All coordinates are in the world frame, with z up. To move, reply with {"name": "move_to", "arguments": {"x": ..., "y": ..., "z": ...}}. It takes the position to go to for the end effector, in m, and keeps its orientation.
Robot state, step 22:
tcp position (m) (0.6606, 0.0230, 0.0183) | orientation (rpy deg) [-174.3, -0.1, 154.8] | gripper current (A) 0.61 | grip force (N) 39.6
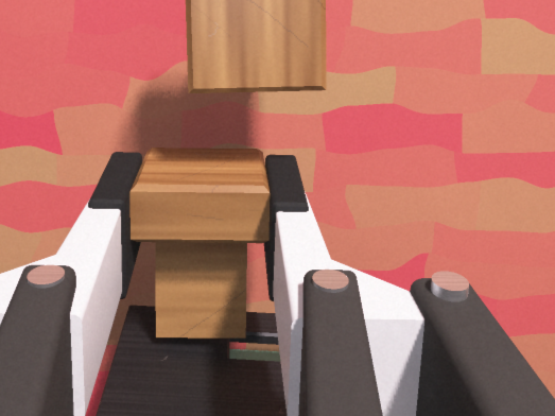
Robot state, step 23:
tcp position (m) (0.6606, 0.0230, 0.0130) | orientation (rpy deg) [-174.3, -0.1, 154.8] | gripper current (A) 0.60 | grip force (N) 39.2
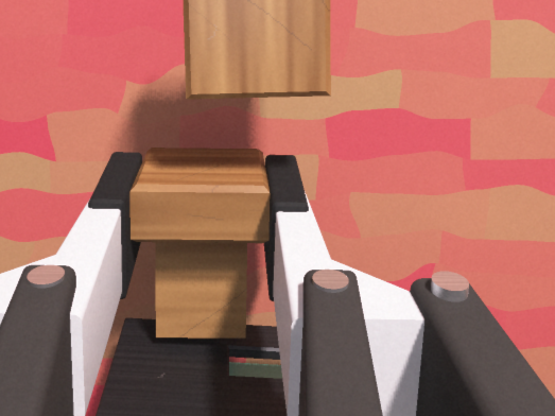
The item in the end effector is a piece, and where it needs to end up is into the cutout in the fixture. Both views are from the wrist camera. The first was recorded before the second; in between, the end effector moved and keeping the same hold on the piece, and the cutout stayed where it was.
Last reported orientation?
[-174.3, -0.1, 154.8]
